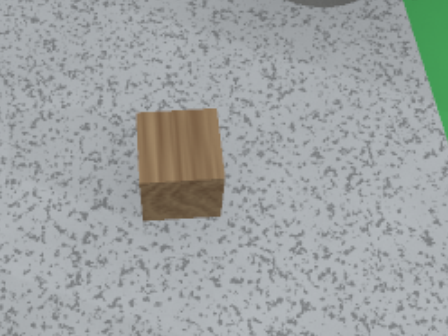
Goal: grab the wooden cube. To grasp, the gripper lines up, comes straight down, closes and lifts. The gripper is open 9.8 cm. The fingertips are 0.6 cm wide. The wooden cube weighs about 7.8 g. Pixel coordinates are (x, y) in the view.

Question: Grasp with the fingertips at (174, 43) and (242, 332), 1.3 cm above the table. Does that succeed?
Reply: Yes
